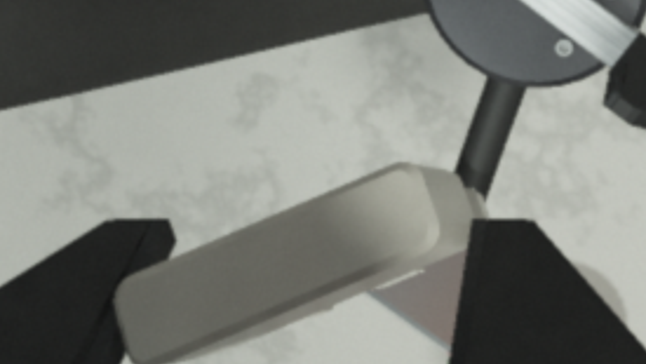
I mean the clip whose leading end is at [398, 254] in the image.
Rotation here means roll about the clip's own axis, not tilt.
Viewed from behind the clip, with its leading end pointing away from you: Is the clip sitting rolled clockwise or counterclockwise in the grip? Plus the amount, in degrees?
Counterclockwise, 22 degrees
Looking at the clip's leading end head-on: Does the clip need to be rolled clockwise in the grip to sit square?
No
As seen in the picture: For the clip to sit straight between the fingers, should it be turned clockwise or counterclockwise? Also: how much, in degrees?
Clockwise, 22 degrees
